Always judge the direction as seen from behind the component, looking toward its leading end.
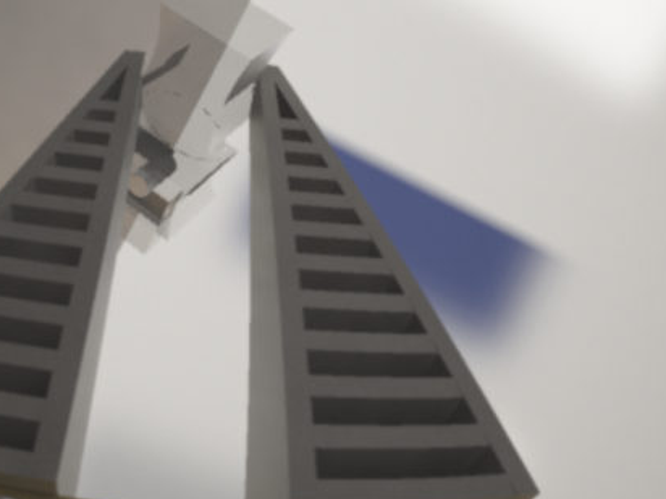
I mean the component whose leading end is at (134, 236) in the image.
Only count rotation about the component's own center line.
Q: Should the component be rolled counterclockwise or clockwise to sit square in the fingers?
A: Counterclockwise
